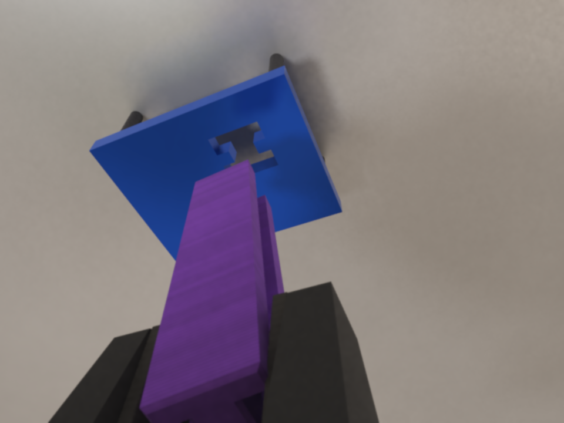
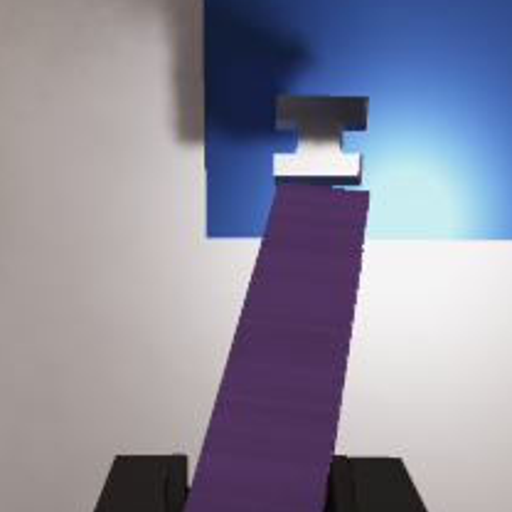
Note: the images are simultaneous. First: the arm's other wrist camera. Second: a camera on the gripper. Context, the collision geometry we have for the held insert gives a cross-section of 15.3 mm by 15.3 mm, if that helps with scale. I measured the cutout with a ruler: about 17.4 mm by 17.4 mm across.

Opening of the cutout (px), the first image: (243, 152)
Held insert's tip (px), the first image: (234, 194)
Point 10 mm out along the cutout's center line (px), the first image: (241, 169)
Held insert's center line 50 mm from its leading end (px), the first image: (231, 305)
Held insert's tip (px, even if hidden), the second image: (321, 224)
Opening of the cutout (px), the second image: (320, 142)
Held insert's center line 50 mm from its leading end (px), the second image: (277, 433)
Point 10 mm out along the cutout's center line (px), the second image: (324, 159)
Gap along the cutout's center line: 30 mm
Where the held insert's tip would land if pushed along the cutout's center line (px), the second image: (309, 166)
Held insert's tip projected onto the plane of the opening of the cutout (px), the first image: (242, 139)
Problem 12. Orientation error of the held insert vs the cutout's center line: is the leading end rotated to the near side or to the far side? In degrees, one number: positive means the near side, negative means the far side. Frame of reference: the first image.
-15.1
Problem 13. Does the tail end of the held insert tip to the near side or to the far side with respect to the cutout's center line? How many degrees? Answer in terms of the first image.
Near side, 15.1°
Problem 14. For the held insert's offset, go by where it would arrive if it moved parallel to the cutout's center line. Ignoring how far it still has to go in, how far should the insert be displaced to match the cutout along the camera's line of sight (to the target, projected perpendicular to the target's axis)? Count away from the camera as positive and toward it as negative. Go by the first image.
+5 mm
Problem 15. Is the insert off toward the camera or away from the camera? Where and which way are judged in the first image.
toward the camera
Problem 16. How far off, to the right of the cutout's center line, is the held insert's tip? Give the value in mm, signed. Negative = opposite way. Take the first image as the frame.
-1
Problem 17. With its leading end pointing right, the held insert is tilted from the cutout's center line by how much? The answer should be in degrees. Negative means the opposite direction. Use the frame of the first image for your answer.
-2.9
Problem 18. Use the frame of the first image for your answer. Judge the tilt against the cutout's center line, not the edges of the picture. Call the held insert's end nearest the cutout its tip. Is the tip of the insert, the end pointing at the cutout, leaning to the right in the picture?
No
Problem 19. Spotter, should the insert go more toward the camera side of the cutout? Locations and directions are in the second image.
Yes
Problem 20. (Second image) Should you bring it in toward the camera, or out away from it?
In toward the camera
